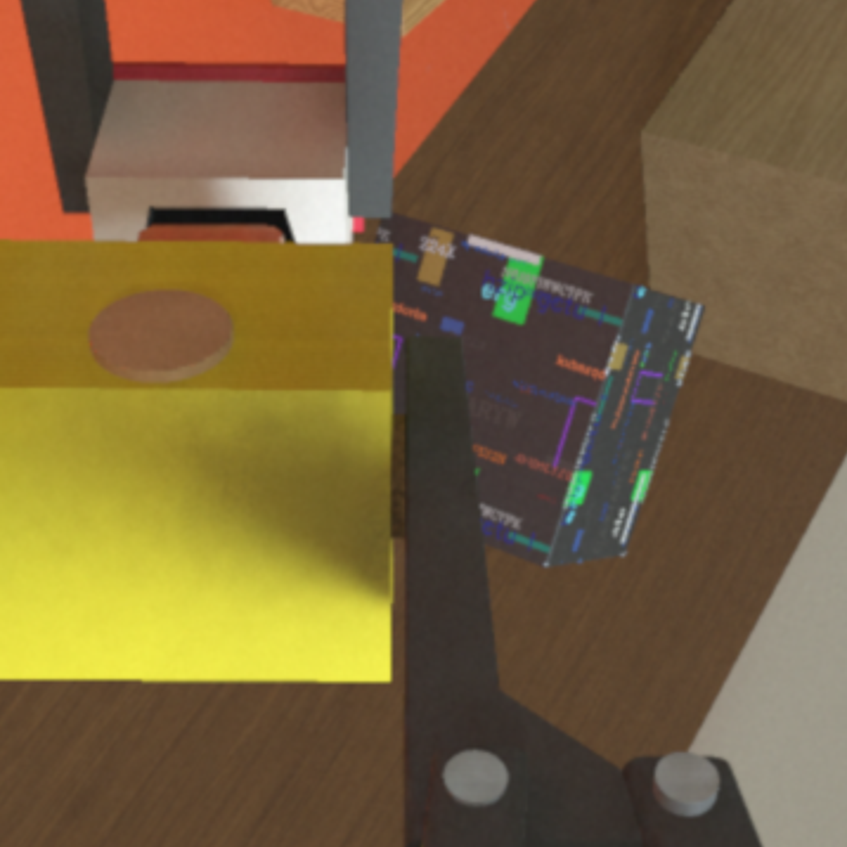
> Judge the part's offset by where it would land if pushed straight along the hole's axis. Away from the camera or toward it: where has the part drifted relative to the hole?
Toward it

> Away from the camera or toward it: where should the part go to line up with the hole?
Away from it

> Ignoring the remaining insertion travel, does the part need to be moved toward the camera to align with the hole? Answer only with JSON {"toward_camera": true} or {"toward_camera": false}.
{"toward_camera": false}
